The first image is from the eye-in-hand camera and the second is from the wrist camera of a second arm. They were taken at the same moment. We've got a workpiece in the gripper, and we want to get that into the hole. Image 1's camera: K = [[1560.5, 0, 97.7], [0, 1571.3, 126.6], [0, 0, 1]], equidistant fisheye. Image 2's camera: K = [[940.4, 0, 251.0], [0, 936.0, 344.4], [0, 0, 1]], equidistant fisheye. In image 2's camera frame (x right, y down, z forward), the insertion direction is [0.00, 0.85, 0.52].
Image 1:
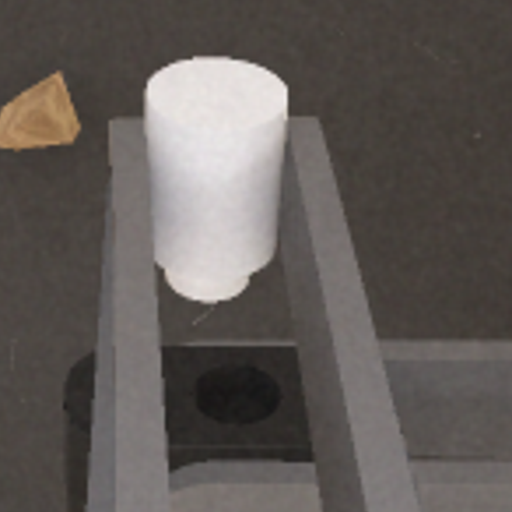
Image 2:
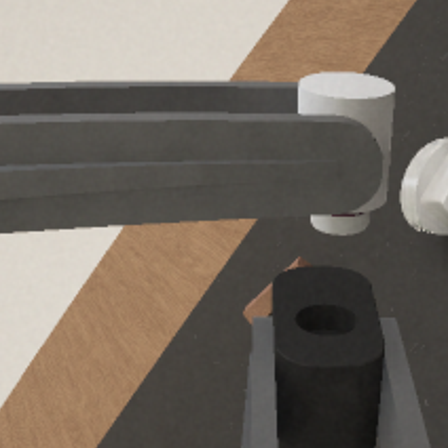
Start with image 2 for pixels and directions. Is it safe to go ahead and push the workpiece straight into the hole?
Not yet. Shift the workpiece 1.6 mm left and 4.9 mm closer to the camera. Then slide it straight in.
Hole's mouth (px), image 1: (236, 394)
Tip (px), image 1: (207, 276)
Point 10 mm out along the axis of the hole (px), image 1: (240, 338)
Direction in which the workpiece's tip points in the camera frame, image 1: [-0.01, 0.85, 0.52]
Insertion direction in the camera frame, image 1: [0.00, 0.85, 0.53]
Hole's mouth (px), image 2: (326, 319)
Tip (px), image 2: (339, 223)
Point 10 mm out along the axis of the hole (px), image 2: (328, 275)
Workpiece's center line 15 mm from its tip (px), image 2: (343, 151)
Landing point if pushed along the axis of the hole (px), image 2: (335, 308)
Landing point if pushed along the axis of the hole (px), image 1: (202, 384)
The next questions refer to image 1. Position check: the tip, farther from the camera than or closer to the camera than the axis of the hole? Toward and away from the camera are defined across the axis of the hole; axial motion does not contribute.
Farther
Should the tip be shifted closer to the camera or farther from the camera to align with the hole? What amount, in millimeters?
1.7 mm closer
